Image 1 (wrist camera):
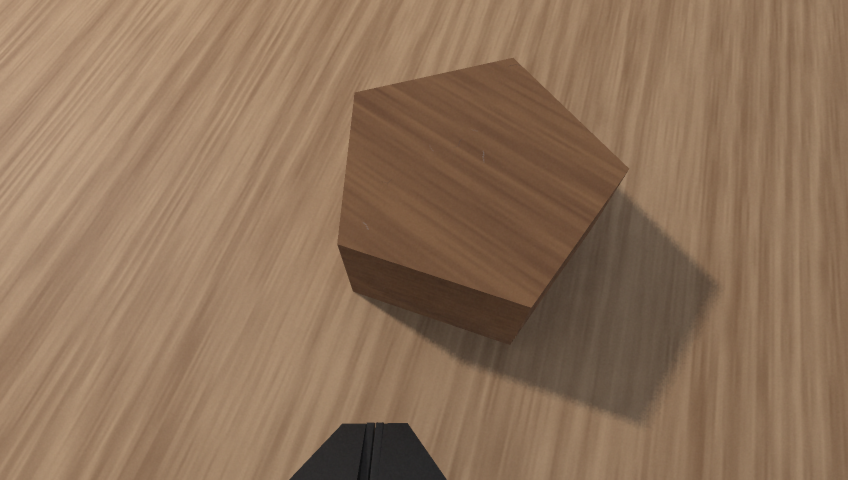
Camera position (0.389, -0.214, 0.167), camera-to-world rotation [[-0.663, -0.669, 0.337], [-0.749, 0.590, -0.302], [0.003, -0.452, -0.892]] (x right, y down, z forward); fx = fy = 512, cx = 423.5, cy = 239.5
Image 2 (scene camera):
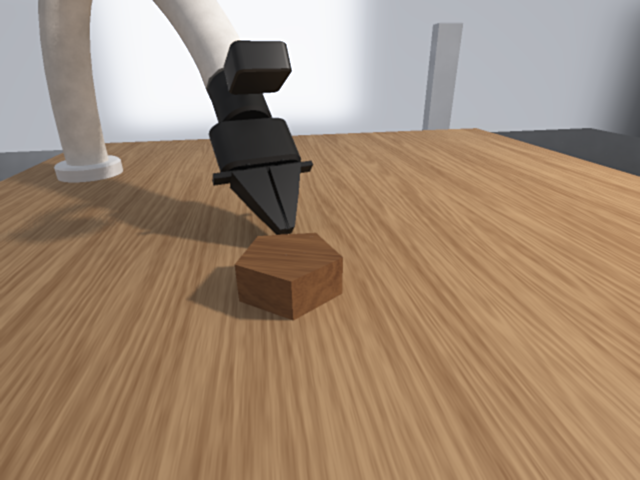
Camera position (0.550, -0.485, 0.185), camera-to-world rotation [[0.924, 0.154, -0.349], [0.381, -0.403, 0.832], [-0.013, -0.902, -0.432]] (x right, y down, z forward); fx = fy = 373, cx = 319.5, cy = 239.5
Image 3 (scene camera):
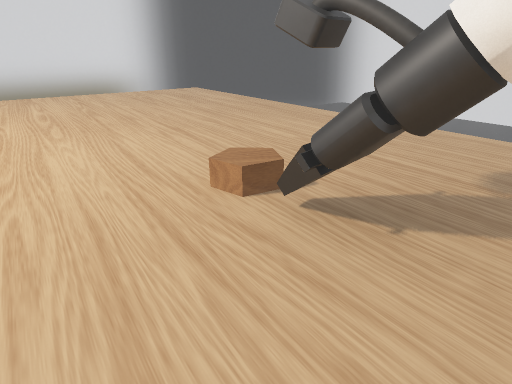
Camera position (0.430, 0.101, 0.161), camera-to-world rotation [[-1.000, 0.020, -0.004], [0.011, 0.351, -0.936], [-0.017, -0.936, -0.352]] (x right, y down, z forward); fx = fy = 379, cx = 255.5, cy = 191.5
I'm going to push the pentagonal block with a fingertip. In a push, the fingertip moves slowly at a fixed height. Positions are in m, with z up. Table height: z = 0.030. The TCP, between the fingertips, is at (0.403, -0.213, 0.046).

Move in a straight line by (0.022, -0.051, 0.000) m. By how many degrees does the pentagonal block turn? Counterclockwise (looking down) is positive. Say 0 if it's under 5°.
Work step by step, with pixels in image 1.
The push goes from (376, 443) to (474, 241).
In image 1, it goes mostly up.
The center of mass is at (467, 196).
The push's line passes right of the center of mass.
Pushing up, right of the center of mass, turns it counterclockwise.
Answer: 16

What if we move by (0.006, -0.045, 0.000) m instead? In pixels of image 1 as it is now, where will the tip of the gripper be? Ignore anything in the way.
(501, 296)
